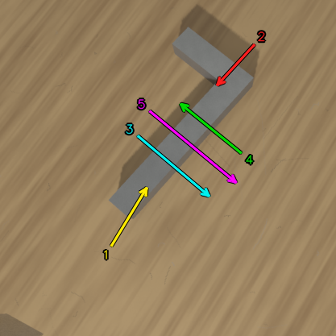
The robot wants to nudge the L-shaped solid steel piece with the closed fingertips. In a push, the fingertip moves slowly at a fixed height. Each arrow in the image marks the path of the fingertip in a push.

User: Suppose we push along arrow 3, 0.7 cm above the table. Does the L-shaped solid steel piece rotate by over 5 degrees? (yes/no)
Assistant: yes
